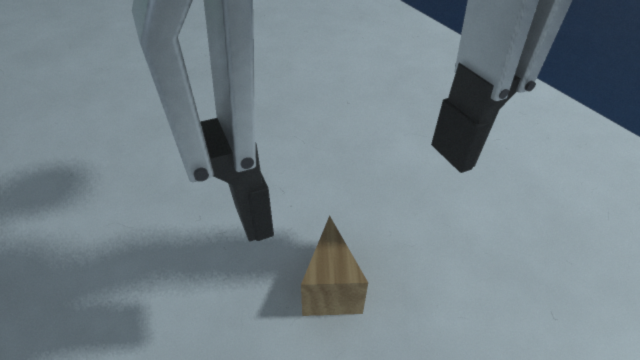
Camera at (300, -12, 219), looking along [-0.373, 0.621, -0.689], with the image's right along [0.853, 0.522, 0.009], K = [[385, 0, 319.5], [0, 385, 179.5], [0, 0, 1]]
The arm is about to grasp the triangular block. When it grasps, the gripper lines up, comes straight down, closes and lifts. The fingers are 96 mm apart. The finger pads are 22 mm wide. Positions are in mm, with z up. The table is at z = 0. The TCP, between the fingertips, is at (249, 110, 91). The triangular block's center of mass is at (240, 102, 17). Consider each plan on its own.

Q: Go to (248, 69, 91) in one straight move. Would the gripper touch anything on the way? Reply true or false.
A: false

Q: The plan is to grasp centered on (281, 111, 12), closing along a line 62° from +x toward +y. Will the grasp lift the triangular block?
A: No

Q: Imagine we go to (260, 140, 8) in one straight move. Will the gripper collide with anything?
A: Yes

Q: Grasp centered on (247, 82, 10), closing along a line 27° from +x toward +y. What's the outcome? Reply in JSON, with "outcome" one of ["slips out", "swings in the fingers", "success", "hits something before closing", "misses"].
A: {"outcome": "success"}

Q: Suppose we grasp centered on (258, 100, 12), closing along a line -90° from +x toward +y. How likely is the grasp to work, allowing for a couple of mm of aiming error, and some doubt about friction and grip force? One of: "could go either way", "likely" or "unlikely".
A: could go either way

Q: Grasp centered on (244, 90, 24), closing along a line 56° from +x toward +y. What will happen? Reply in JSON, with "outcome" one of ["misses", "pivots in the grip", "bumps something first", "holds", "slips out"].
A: {"outcome": "holds"}
